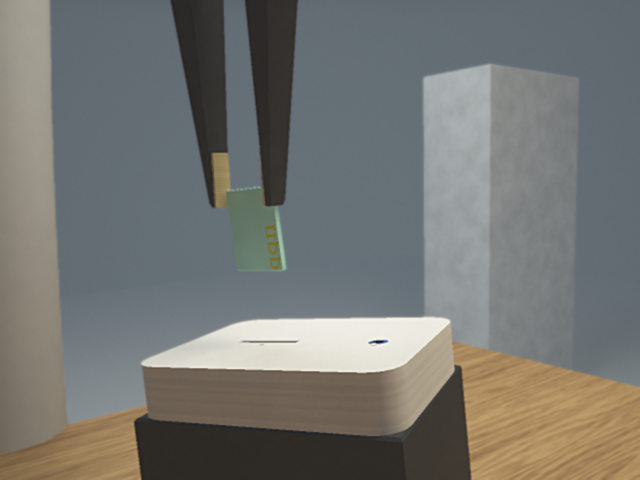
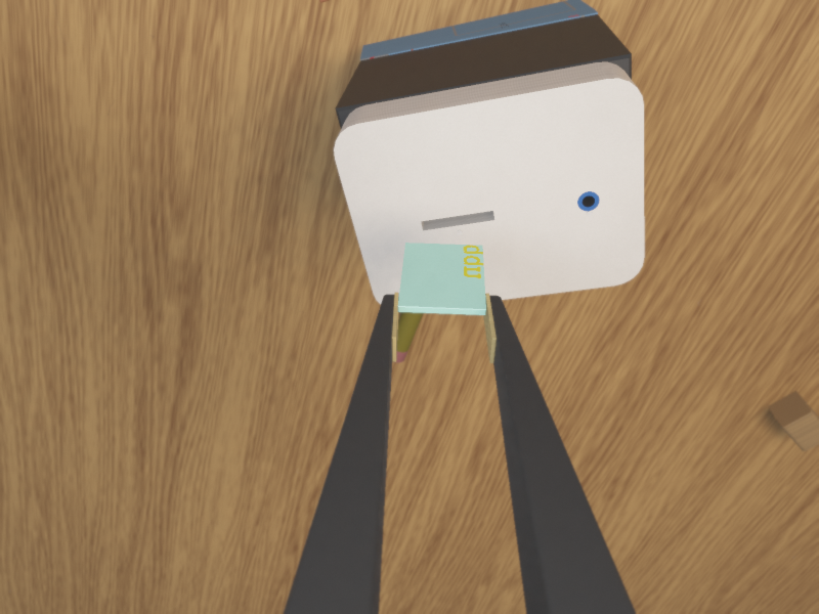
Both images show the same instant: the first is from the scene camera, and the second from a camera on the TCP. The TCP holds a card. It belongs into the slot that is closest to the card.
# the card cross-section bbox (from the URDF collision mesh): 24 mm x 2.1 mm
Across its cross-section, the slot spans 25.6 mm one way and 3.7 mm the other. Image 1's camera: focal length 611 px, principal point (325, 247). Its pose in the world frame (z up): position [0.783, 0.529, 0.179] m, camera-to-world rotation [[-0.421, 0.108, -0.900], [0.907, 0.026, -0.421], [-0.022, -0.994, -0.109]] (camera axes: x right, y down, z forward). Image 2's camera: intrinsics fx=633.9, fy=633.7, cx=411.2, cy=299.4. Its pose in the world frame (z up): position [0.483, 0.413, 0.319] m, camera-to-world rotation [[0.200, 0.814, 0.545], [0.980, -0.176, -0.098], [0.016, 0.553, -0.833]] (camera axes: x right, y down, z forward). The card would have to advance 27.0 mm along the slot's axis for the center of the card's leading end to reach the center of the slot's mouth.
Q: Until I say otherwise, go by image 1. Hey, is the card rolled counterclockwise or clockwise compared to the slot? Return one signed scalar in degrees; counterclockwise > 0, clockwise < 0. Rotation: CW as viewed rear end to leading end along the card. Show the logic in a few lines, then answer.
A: Across its leading end, its midline runs from (239, 270) to (284, 269)
Matched to the slot, that would run from (235, 271) to (288, 268)
So it's rolled about 12° clockwise
=> -12

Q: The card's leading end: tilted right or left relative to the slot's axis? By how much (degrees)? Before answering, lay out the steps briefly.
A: Leading end at (261, 269)
30 mm back along its center line: (250, 193)
If it were straight, that would be at (252, 193)
The difference has a component of 2.5 px left
At about 2.61 px/mm, that's 2.5 / 2.61 = 1.0 mm
Its rear end leans asin(1.0 / 30) = 2° that way, so its leading end points right
=> right, 2°

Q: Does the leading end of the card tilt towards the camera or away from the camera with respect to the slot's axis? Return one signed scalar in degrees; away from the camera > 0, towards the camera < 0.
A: 3

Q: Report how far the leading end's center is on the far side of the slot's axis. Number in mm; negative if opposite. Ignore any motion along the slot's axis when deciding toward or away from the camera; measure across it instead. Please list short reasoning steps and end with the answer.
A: Image 1: leading end at (261, 269), slot at (268, 341)
Image 2: leading end at (443, 246), slot at (457, 220)
Let g be the gap along the axis, d the offset away from image 1's camera, and s the offset to the right in image 1
s ≈ 0.4 mm
In image 1 it looks 27.8 mm out along the axis: 0.98 g + 0.21 d = 27.8
In image 2 it looks 8.0 mm out along the axis: 0.46 g - 0.66 d - 0.6 s = 8.0
Solving: g = 27.0 mm, d = 6.3 mm
=> 6.3
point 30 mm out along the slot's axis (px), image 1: (259, 264)
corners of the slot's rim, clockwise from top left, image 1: (237, 342), (242, 340), (300, 340), (295, 342)
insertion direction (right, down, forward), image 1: [0.10, 0.99, 0.07]
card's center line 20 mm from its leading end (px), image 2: (442, 284)
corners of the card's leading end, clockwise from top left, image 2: (405, 242), (482, 244), (482, 250), (405, 247)
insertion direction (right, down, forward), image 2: [0.07, -0.57, 0.82]
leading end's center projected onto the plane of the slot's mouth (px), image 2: (446, 207)
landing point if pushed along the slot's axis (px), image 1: (268, 338)
